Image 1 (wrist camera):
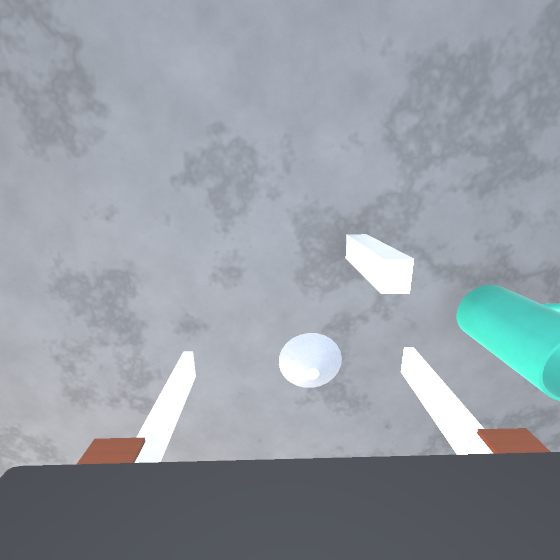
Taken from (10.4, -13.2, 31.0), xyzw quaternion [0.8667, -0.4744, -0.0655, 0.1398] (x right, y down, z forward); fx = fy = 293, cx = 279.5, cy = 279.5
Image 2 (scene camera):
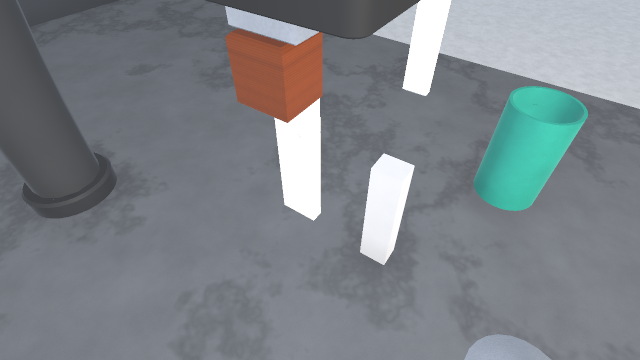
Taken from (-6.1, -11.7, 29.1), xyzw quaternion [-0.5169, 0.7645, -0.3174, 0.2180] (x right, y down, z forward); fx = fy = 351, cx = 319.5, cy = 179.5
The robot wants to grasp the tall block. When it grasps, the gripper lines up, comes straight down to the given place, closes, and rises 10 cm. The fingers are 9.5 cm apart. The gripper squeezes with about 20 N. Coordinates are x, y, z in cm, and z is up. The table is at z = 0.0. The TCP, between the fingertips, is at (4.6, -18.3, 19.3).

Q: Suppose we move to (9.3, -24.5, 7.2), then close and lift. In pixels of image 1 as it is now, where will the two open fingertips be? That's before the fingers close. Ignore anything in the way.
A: (323, 273) and (433, 271)

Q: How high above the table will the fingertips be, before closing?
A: 7.2 cm

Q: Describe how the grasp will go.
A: It's held firmly, and lifts cleanly.

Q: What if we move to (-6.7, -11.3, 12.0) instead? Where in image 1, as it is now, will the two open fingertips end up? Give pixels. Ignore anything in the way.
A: (66, 373) and (194, 371)

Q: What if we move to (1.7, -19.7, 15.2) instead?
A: (210, 369) and (362, 366)
